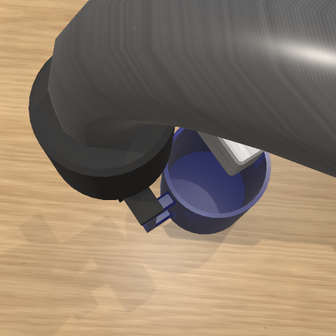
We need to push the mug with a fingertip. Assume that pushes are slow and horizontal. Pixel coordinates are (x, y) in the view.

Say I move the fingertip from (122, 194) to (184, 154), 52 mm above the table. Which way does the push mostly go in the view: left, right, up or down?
right

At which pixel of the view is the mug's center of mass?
(203, 184)

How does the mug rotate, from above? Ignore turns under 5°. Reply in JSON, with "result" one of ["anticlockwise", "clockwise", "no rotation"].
{"result": "clockwise"}
